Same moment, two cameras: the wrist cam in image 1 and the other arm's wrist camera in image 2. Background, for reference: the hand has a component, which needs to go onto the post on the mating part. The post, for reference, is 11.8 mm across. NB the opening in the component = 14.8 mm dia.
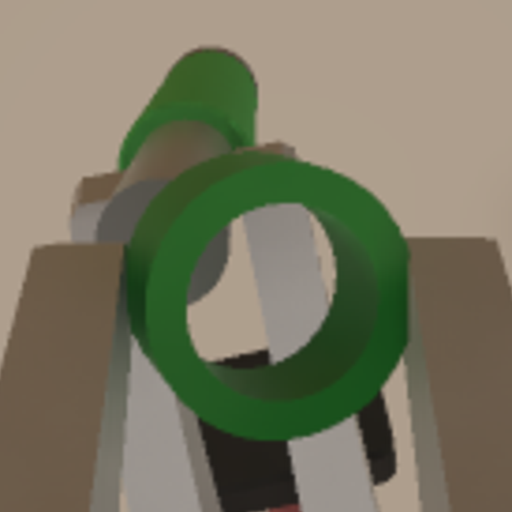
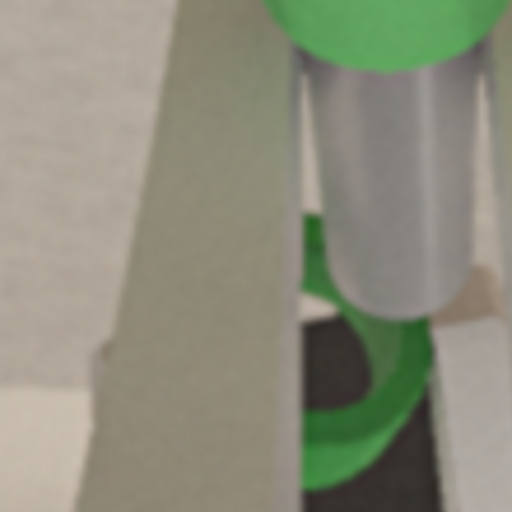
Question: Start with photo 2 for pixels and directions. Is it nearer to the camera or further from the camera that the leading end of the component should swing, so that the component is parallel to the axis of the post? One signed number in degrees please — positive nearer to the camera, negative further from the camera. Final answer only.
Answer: -2
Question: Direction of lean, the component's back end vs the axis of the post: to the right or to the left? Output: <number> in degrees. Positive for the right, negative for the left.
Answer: -15
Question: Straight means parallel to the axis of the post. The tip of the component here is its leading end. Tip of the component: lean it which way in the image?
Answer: Left
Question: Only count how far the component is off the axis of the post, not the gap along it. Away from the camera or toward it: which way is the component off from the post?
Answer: toward
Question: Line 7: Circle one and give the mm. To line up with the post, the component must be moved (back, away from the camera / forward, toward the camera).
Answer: Back, away from the camera, 2 mm
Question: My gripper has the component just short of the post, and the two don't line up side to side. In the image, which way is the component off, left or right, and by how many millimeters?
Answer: Left, 7 mm
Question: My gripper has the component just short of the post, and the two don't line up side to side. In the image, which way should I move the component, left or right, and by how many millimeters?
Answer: Right, 7 mm
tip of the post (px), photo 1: [162, 245]
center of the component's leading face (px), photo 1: [249, 279]
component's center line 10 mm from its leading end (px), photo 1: [282, 302]
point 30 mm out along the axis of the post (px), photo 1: [129, 344]
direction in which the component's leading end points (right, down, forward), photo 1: [-0.28, -0.15, 0.95]
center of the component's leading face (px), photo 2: [315, 325]
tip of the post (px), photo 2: [400, 249]
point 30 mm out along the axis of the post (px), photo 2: [406, 389]
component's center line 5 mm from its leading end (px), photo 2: [303, 347]
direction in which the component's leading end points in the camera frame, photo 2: [0.26, -0.56, -0.79]
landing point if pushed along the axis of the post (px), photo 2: [308, 281]
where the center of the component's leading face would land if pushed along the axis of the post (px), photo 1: [249, 255]
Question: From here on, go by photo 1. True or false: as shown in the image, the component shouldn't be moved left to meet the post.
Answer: False
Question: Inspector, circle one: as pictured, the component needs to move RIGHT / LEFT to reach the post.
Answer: Left
